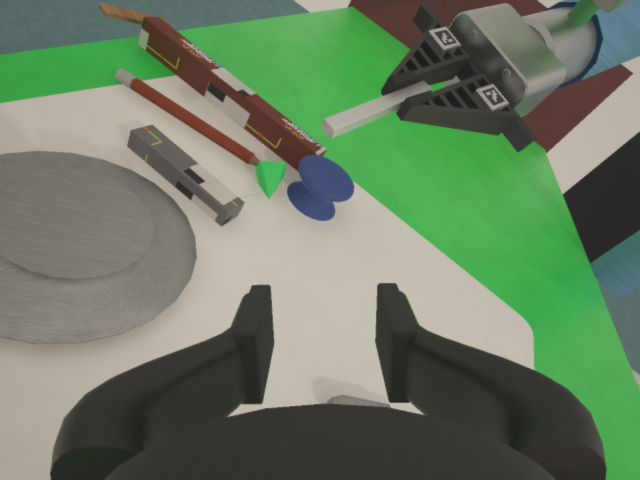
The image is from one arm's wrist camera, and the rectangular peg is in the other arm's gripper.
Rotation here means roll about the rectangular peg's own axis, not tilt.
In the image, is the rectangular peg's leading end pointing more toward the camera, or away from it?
toward
